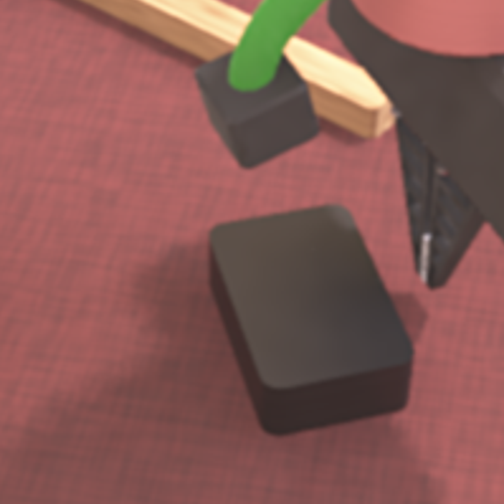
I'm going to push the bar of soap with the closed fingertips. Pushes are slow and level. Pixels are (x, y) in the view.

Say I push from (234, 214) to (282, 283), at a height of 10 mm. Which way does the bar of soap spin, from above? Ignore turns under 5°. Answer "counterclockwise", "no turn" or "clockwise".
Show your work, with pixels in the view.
In the view, it goes mostly down.
The center of mass is at (307, 314). Projected to the push's height, it's at (306, 320).
The push's line passes through the center of mass.
Pushing down, through the center of mass, slides it with almost no turn.
Answer: no turn
